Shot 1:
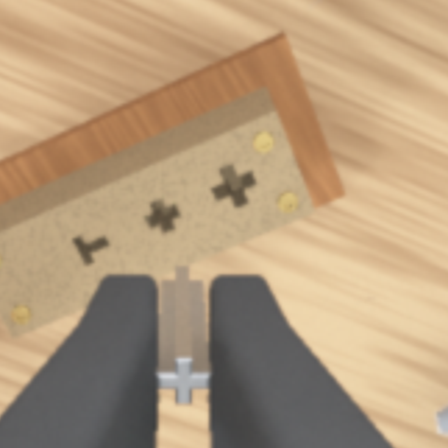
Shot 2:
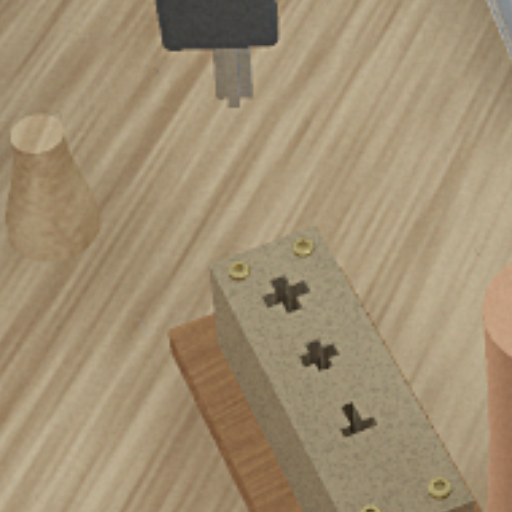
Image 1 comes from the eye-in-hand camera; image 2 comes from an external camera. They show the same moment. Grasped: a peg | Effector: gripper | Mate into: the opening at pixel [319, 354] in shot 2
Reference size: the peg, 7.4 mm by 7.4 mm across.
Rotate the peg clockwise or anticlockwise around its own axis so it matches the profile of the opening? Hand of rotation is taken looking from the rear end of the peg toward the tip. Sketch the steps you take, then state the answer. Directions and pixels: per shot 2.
Across its tip, its midline runs from (216,96) to (252,95)
Matched to the opening, that would run from (217,101) to (251,90)
So it's rolled about 24° clockwise
Answer: Anticlockwise
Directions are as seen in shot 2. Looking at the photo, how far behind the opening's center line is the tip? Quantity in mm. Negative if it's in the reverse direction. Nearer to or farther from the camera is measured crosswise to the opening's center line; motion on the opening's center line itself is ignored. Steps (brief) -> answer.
Shot 2: tip at (234,96), opening at (319,354)
Shot 1: tip at (181,285), opening at (162,217)
Let g be the gap along the axis, d the offset away from shot 2's camera, and s the offset to the right in shot 2
s ≈ -13.4 mm
In shot 2 it looks 53.1 mm out along the axis: 0.61 g + 0.79 d + 0.02 s = 53.1
In shot 1 it looks 3.8 mm across the axis (right is positive): 0.99 d + 0.13 s = 3.8
Solving: g = 80.2 mm, d = 5.6 mm
Answer: 5.6
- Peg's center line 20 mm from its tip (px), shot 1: (183,336)
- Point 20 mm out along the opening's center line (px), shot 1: (161,244)
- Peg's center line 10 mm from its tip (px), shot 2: (232,61)
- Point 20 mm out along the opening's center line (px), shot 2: (315,297)
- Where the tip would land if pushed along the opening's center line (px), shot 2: (258,340)
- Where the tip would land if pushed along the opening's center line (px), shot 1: (180,161)
